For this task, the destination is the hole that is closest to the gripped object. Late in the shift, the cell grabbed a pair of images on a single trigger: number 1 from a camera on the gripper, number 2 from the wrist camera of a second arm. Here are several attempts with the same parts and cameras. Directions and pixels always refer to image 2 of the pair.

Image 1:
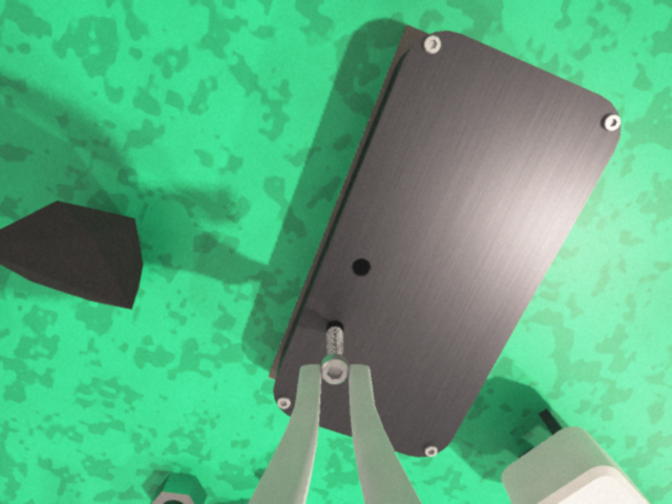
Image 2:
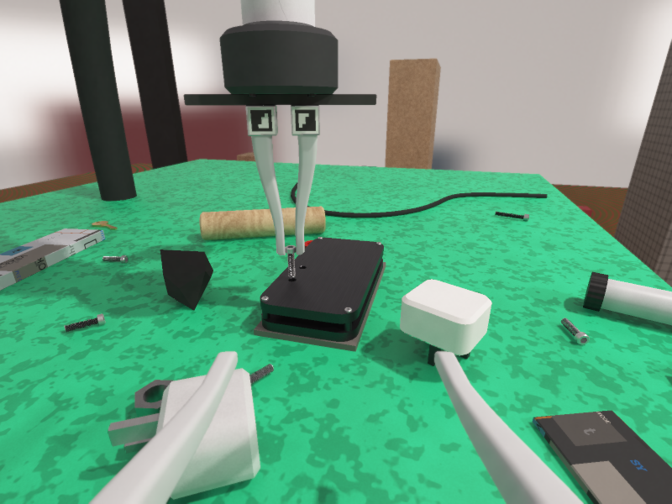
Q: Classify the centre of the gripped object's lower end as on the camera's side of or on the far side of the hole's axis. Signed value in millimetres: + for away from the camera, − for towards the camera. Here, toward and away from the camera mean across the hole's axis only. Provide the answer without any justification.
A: 0

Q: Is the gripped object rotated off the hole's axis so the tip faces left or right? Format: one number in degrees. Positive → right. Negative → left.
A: 0

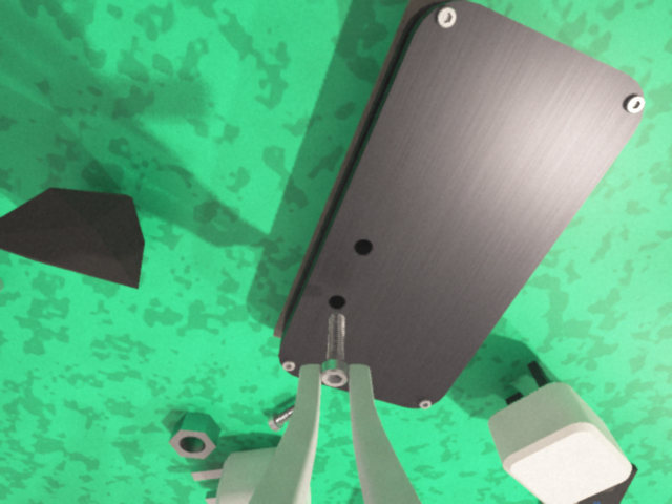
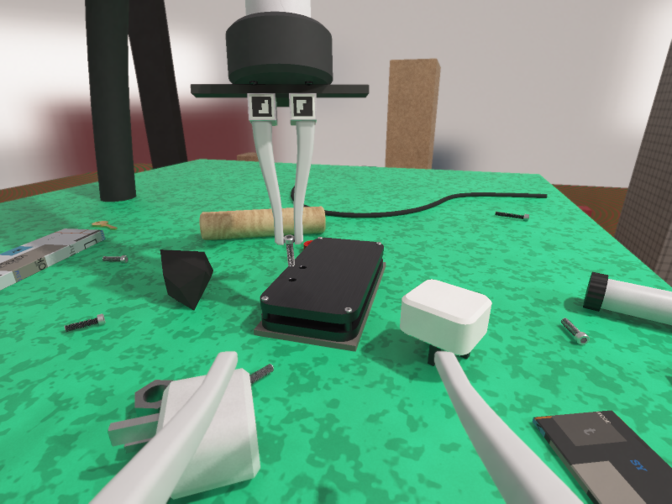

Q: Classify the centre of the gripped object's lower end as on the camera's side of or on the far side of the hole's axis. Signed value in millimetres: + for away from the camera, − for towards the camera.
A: +2

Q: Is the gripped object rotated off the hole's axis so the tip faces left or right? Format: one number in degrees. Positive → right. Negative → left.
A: +2

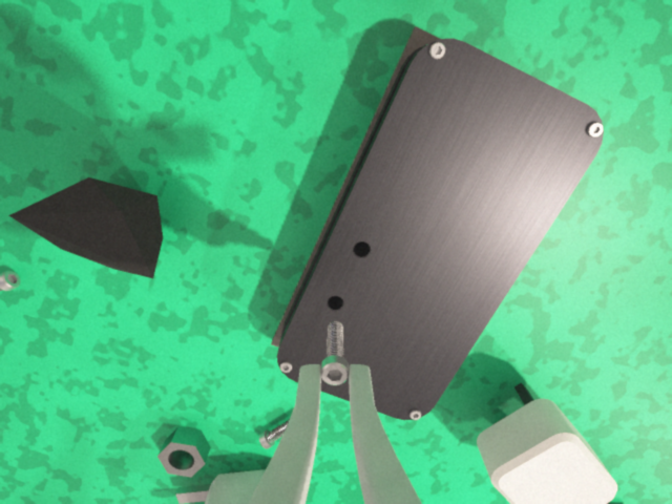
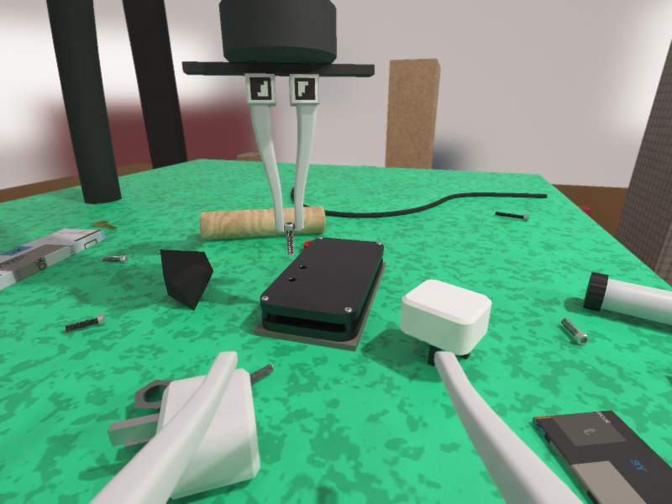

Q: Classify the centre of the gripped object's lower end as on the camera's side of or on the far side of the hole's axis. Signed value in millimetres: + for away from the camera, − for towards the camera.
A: +2

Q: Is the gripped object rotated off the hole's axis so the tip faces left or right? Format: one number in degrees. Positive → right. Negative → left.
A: 0

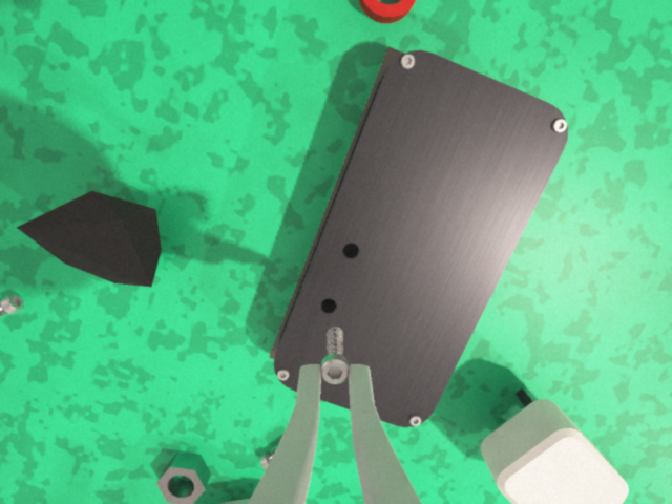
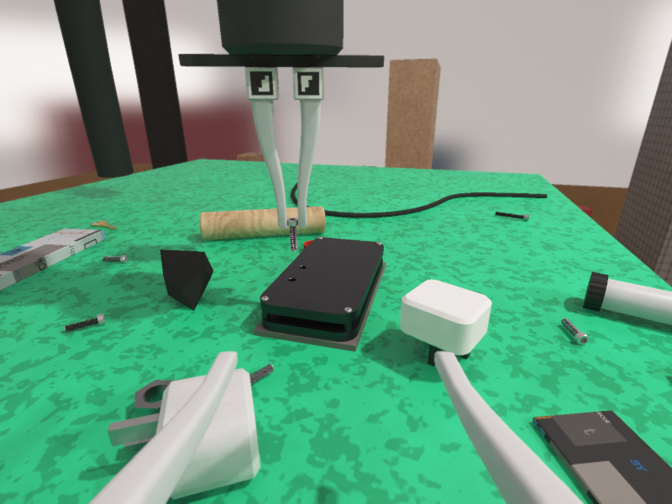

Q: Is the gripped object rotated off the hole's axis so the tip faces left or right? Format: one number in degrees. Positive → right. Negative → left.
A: 0
